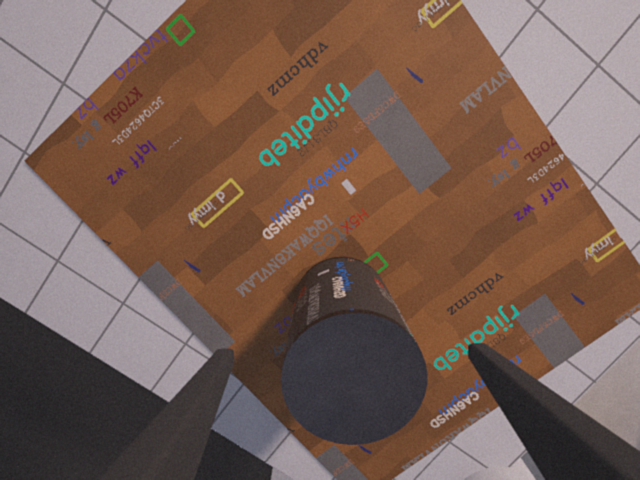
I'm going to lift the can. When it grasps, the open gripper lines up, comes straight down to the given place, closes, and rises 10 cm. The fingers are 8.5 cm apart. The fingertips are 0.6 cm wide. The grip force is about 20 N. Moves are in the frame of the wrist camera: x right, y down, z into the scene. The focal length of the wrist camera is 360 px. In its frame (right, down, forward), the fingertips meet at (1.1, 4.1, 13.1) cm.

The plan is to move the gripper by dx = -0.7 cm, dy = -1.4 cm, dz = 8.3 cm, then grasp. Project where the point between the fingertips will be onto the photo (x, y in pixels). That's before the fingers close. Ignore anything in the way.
(327, 286)

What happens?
It slips out as the fingers close.
